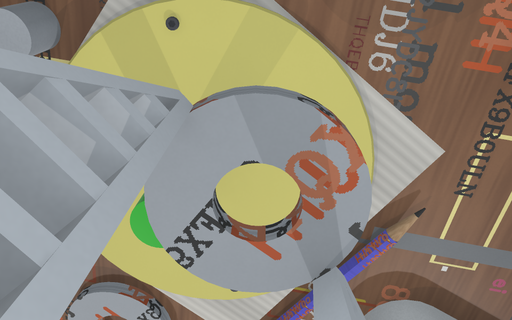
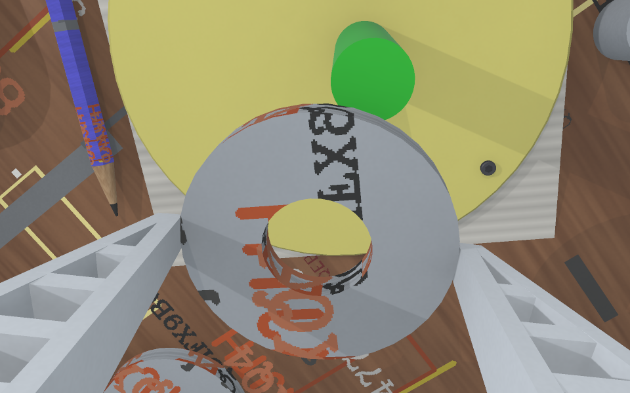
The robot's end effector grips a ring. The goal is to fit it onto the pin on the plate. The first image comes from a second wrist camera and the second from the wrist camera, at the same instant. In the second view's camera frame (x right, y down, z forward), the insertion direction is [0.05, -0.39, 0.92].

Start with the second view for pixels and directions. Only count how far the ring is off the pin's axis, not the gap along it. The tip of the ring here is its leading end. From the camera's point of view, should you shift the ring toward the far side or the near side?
The near side
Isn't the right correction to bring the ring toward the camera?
Yes
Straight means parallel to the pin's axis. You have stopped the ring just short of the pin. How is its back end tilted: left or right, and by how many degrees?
Left, 2°
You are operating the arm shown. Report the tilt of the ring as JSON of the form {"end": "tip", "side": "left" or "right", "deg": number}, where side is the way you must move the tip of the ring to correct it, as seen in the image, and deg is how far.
{"end": "tip", "side": "left", "deg": 2}
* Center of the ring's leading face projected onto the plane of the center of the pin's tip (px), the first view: (258, 181)
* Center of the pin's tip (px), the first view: (158, 224)
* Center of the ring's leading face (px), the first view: (257, 190)
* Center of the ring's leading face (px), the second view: (319, 232)
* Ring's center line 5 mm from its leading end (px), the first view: (257, 200)
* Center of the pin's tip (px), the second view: (372, 81)
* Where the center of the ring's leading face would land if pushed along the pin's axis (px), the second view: (320, 222)
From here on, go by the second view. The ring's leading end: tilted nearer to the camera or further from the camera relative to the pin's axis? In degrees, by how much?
0°
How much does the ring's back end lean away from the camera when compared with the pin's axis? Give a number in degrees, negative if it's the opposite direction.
0
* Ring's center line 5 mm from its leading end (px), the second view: (317, 244)
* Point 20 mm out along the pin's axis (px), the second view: (379, 105)
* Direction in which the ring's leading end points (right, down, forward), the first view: [0.02, -0.41, 0.91]
